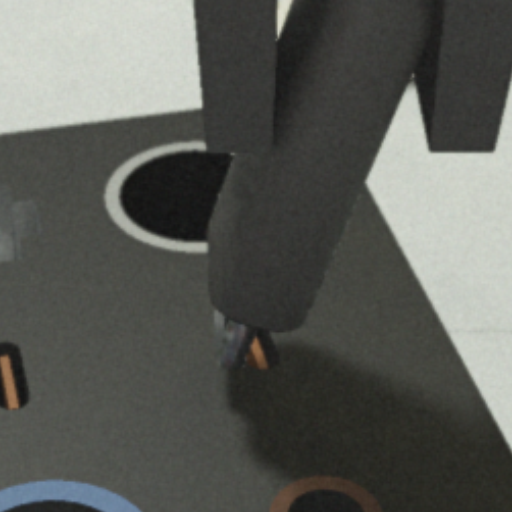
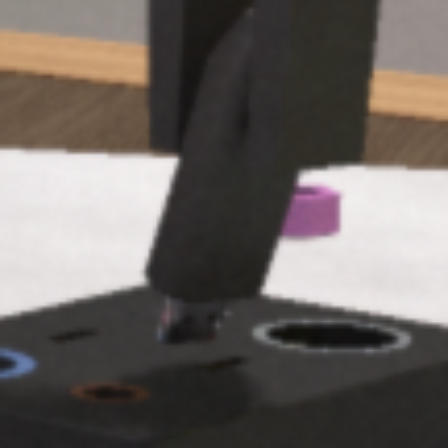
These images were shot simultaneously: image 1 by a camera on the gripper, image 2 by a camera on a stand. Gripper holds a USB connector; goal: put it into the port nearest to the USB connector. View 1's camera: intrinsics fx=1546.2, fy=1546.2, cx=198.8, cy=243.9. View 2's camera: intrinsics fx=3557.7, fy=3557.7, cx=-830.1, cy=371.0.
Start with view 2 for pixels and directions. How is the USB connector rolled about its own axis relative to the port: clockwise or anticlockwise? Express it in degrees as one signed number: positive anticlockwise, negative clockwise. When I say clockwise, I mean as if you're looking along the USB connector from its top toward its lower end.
-13

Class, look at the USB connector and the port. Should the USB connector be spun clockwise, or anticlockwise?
anticlockwise

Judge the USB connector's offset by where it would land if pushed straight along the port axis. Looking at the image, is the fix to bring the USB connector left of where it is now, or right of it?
The fix is to bring it right.

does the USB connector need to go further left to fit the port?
no

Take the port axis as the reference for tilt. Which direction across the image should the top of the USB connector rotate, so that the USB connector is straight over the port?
Left

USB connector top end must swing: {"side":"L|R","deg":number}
{"side":"L","deg":13}

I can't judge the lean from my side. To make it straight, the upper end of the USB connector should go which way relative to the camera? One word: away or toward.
away

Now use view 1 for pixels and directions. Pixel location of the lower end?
[228, 340]

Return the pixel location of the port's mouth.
[254, 336]

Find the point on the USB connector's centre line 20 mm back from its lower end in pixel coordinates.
[305, 148]

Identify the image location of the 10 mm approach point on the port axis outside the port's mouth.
[257, 247]

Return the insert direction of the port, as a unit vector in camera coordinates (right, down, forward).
[0.00, 0.79, 0.61]

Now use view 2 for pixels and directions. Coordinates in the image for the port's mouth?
[224, 363]

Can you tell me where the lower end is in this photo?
[185, 338]

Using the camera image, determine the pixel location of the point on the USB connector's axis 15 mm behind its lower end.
[221, 224]

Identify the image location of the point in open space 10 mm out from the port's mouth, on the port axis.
[228, 281]

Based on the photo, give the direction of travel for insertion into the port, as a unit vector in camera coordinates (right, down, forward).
[0.02, 0.97, 0.22]

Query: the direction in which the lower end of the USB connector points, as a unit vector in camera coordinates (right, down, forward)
[-0.15, 0.88, 0.45]

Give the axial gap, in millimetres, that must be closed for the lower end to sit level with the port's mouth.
3.0 mm

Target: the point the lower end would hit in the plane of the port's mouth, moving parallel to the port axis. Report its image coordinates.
[184, 363]

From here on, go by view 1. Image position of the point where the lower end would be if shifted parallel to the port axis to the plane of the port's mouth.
[227, 366]
